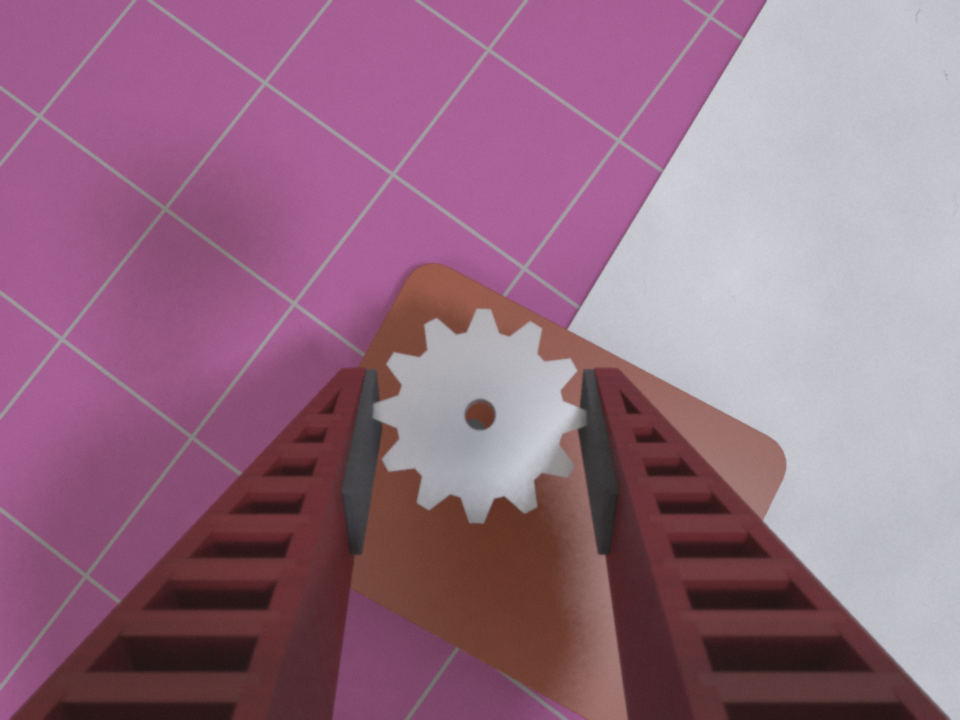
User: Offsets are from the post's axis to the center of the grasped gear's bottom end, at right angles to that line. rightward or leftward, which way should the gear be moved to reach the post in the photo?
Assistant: leftward
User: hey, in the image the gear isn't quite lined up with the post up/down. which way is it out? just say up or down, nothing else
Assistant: up
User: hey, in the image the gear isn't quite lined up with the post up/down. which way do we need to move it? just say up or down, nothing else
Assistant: down
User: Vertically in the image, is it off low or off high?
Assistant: High
